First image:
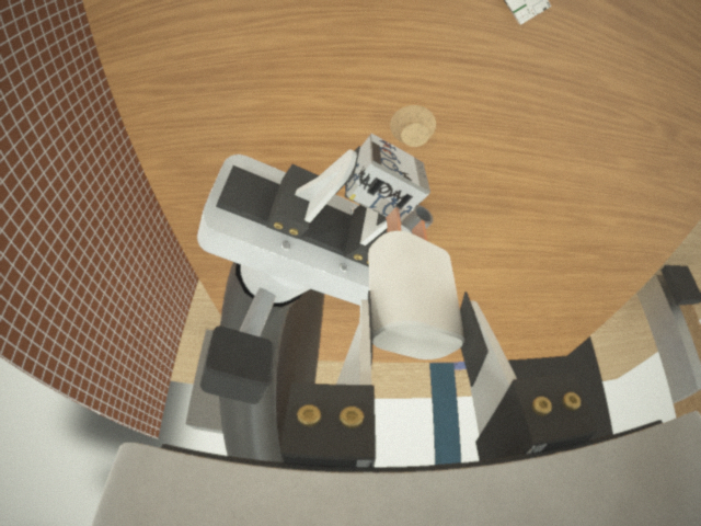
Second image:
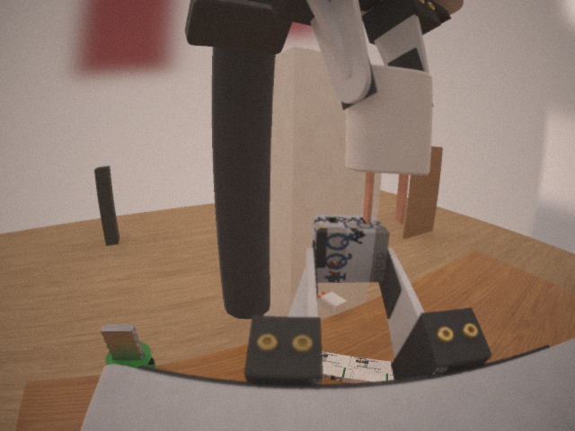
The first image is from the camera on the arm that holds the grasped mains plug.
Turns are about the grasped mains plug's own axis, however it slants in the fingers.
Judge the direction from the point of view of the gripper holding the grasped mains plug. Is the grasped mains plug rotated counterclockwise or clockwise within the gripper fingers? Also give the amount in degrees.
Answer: 31° clockwise
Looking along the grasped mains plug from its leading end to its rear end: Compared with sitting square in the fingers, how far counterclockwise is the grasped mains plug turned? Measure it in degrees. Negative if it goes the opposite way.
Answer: 31
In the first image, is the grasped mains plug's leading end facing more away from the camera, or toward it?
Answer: Away
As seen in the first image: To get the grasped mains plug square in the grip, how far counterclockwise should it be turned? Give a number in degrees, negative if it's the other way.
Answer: 31
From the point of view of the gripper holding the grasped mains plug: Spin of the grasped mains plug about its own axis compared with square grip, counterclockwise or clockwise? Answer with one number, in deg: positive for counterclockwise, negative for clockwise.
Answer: -31
